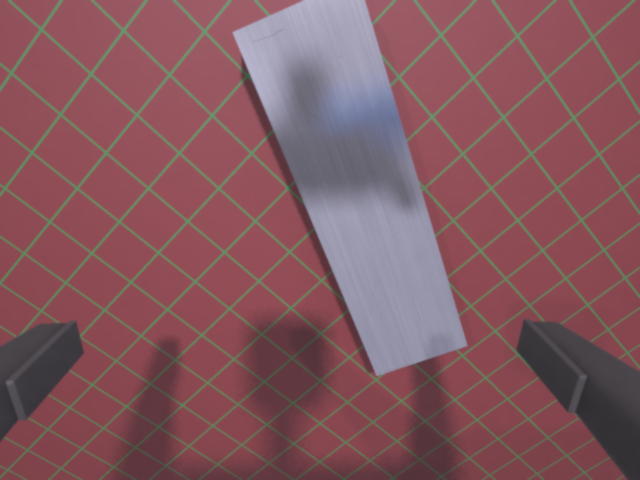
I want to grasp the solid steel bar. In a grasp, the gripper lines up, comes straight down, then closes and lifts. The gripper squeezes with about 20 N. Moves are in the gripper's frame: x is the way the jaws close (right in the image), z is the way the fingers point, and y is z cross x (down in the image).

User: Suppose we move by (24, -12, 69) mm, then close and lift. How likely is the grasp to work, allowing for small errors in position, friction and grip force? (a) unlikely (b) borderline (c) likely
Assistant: b
